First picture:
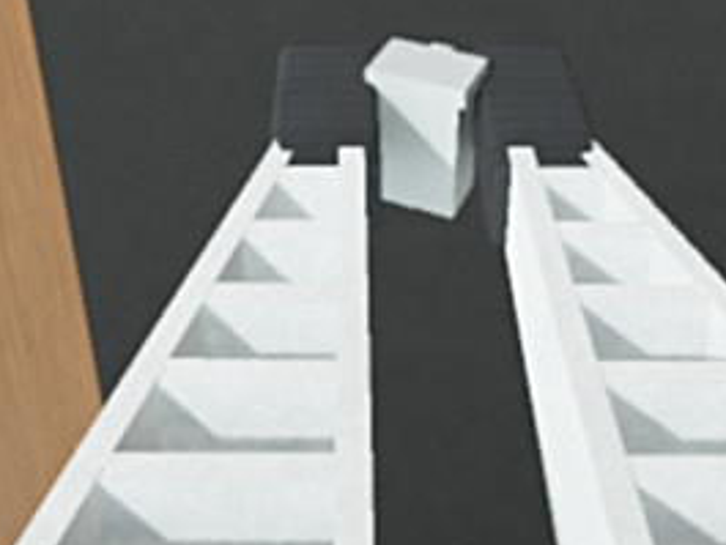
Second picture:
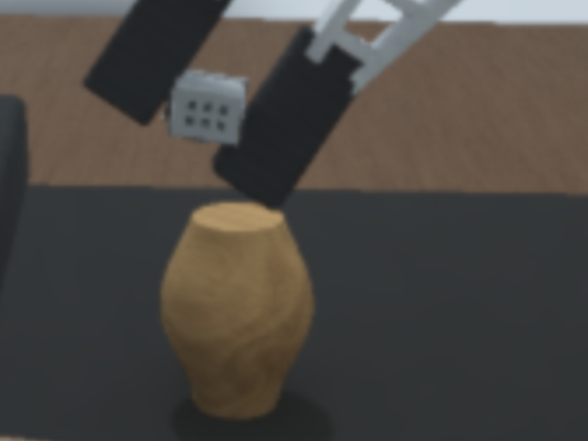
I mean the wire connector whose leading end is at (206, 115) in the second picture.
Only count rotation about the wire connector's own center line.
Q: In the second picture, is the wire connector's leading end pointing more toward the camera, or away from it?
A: Toward

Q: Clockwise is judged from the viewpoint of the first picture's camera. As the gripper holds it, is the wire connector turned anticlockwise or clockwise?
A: Clockwise
